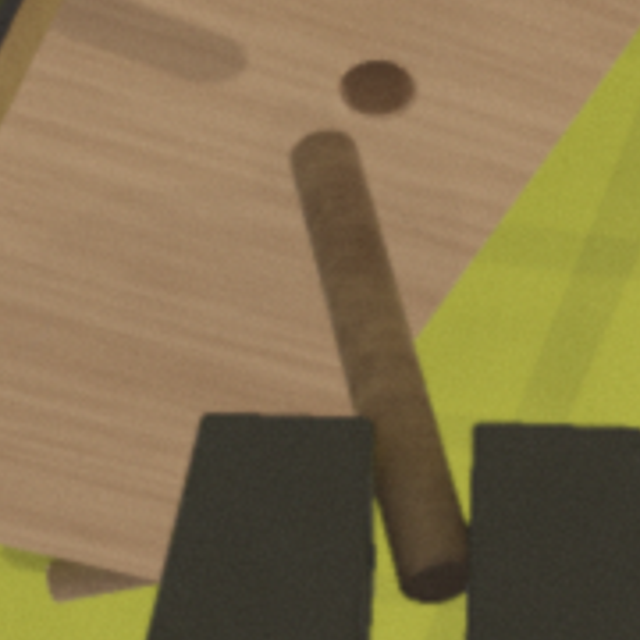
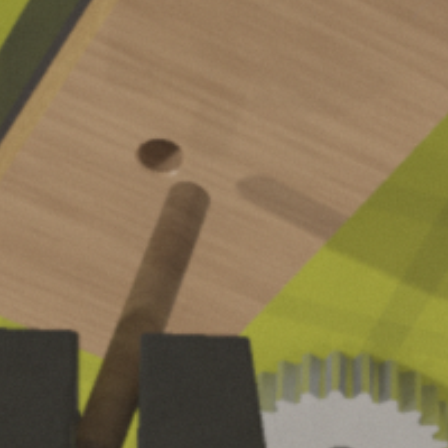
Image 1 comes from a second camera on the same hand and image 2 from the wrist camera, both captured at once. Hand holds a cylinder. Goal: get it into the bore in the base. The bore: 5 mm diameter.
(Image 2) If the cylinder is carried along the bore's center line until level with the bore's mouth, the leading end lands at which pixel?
[195, 159]

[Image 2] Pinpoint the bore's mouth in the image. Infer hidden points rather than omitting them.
[160, 157]

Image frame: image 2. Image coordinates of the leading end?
[190, 195]

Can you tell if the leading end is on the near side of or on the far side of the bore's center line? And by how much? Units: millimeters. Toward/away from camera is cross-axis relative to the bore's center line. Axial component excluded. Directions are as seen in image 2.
Near side, 0.4 mm

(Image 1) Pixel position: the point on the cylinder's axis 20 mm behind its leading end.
[387, 387]

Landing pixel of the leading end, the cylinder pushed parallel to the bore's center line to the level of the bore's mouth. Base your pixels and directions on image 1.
[320, 95]

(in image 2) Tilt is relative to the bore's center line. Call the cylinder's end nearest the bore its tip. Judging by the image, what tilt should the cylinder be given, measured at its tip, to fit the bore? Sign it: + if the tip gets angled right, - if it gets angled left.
-9°

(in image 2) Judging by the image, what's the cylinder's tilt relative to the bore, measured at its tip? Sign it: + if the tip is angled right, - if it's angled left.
9°

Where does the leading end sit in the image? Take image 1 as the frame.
[322, 151]

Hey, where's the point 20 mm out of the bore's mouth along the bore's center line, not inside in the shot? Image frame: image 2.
[138, 300]

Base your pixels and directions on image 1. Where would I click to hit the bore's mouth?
[376, 91]
